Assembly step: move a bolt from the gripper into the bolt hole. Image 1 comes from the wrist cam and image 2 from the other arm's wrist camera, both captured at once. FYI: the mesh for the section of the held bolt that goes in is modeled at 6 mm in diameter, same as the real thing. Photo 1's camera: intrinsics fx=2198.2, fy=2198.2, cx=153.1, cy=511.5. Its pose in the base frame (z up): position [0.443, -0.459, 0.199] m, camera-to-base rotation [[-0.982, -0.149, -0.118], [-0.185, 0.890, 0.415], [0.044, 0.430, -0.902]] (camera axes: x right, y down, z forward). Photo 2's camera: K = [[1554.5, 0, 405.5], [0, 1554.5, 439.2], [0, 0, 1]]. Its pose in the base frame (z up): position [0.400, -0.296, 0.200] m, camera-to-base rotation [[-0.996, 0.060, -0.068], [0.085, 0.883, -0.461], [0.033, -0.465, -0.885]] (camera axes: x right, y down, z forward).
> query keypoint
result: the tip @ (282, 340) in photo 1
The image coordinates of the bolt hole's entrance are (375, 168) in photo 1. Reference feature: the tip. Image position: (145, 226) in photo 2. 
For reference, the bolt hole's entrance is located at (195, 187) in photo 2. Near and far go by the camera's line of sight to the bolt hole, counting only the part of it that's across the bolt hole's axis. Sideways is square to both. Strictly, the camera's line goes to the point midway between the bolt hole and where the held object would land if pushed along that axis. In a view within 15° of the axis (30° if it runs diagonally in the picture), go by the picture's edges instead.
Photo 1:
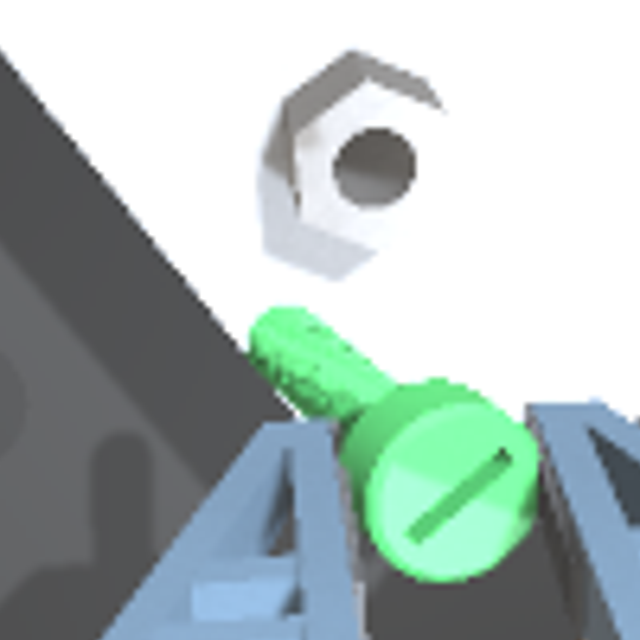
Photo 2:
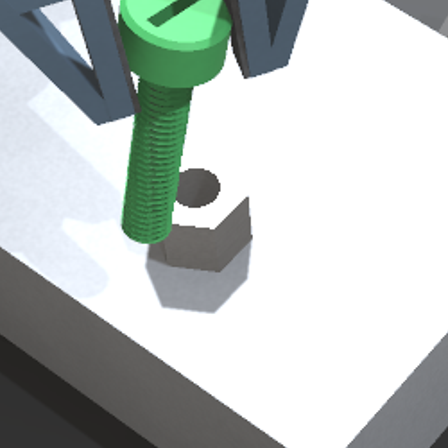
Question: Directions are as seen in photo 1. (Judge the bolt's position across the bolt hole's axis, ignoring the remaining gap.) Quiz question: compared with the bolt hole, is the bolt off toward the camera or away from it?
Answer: Away from it

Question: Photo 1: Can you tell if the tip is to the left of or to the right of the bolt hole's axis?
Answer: left
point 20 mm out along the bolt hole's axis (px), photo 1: (415, 255)
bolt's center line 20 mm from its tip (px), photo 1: (380, 427)
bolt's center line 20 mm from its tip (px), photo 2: (163, 102)
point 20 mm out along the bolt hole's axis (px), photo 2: (180, 82)
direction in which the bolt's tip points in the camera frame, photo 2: [-0.23, 0.56, 0.80]
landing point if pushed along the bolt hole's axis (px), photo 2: (153, 266)
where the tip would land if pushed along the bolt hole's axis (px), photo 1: (272, 301)

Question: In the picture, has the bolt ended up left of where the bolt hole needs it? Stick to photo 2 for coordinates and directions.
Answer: Yes

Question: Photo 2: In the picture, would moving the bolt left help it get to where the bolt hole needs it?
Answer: No
